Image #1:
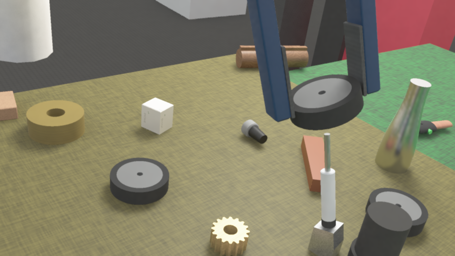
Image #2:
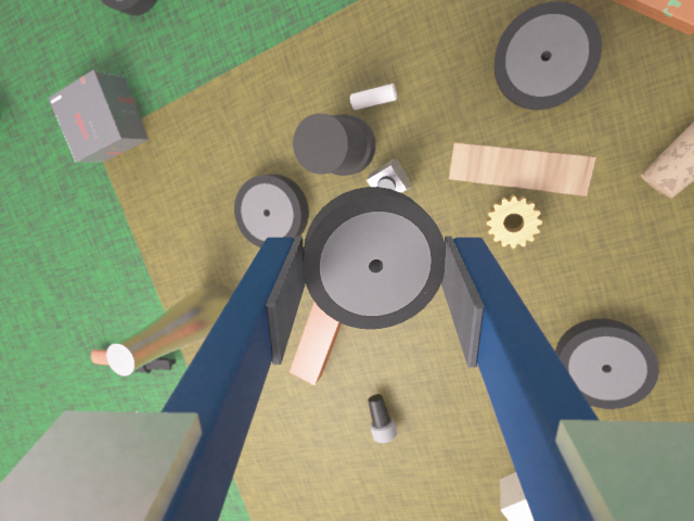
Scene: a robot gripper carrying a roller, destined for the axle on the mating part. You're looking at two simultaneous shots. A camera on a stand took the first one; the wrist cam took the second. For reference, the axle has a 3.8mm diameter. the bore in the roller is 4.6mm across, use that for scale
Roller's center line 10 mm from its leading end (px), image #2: x=374, y=263
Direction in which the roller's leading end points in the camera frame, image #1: [0.31, 0.82, 0.47]
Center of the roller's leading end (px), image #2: x=370, y=252
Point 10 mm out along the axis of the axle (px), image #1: x=326, y=119

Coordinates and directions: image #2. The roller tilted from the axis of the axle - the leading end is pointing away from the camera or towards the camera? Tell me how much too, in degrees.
Away, 9.2°
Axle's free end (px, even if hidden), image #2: x=371, y=237

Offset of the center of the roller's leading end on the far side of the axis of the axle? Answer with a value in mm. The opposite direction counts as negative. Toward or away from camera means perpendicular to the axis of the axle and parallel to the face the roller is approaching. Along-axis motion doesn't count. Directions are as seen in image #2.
-2.6

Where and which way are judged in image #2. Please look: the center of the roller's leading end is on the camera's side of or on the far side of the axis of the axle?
Camera's side
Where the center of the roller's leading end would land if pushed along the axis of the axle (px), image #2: x=375, y=232

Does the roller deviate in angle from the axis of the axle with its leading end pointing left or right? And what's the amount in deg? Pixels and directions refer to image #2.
Left, 13.1°
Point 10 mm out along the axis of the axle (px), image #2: x=368, y=249
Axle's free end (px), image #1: x=327, y=134
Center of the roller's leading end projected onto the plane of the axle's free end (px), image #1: x=326, y=135
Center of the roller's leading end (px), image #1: x=326, y=110

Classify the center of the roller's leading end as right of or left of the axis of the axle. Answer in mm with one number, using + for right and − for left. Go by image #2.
0.9

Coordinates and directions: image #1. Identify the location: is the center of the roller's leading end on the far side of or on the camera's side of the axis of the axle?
Camera's side

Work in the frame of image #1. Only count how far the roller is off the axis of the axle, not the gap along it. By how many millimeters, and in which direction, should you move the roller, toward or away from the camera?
2.8 mm away from the camera

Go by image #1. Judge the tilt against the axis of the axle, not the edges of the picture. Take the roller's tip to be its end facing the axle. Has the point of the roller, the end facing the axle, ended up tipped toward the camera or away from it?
Away from it

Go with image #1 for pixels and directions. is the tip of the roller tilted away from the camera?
yes
